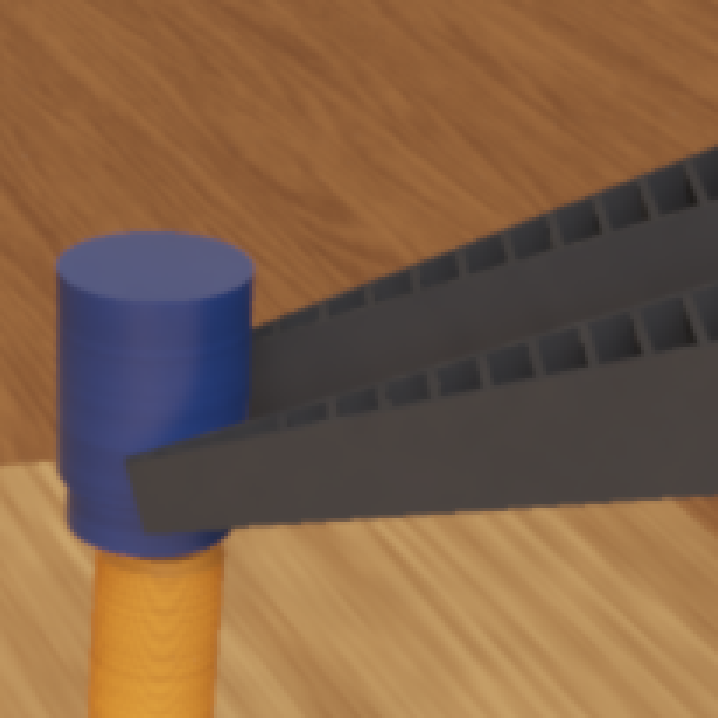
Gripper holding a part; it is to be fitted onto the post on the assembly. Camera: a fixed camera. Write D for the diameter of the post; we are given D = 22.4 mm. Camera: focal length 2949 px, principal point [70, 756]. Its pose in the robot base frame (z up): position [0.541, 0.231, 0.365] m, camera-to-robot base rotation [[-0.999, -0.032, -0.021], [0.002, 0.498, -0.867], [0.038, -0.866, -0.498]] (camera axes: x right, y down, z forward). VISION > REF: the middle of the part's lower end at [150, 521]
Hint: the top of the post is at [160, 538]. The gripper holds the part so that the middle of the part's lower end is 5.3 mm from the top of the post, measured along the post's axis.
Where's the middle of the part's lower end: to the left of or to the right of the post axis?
Left
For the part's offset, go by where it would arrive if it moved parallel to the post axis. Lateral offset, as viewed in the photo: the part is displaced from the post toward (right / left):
Left
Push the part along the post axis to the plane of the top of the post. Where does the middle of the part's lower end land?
[148, 549]
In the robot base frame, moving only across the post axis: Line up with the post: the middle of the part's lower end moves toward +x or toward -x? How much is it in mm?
2.1 mm -x
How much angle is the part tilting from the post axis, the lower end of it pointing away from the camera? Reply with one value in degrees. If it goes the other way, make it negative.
0
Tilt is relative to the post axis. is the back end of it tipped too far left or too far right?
left
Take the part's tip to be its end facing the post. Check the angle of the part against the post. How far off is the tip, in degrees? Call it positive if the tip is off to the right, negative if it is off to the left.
+2°
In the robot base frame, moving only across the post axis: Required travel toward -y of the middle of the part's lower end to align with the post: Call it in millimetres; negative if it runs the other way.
4.5
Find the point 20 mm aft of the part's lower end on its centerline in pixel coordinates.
[152, 411]
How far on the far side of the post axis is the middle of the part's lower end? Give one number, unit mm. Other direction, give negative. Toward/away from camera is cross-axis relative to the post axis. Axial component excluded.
-4.6
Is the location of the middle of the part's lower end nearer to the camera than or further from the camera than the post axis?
Nearer
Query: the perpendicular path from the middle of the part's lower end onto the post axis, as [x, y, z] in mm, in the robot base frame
[-2.1, -4.5, 0.0]
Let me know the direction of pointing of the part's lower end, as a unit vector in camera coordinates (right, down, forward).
[0.00, 0.86, 0.50]
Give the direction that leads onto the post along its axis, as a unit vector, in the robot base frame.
[0.00, 0.00, -1.00]
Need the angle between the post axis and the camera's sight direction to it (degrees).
64
